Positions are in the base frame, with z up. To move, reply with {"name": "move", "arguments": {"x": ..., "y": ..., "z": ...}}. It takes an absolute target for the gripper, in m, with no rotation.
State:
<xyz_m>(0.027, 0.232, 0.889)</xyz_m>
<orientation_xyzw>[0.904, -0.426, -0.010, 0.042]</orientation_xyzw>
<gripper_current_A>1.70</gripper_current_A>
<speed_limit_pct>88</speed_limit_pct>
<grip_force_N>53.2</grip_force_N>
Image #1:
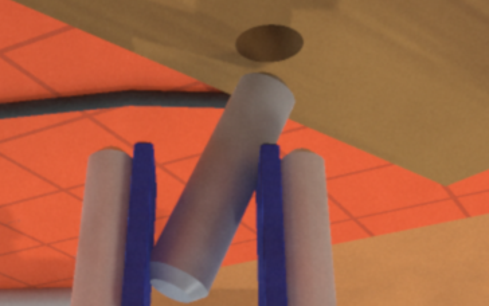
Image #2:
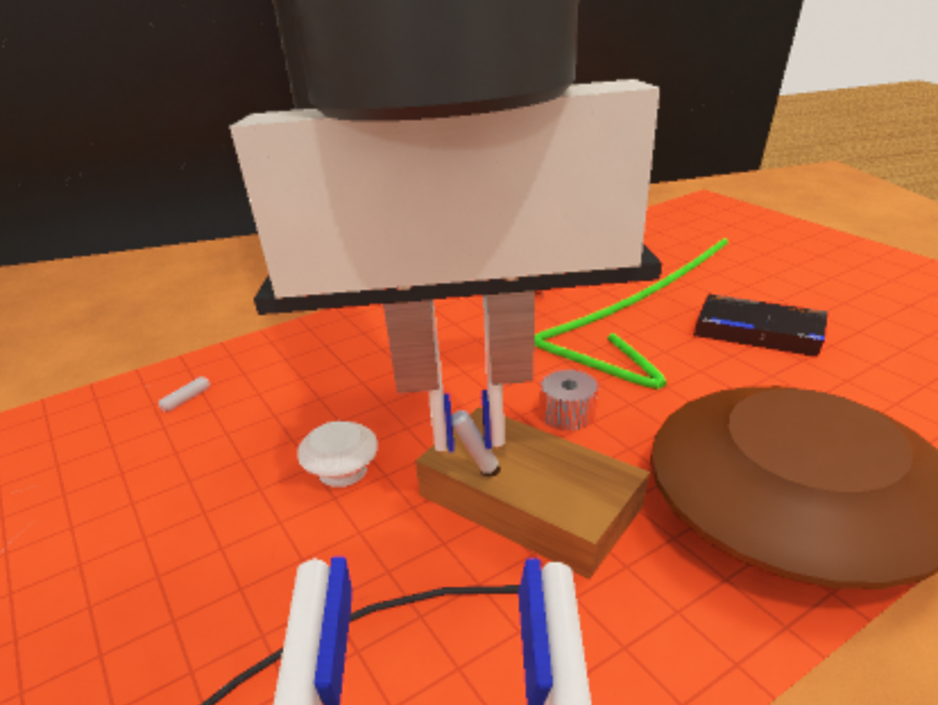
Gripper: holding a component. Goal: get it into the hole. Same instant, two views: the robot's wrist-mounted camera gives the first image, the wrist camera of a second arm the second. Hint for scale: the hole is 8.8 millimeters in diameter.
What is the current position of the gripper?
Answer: (0.027, 0.232, 0.889)
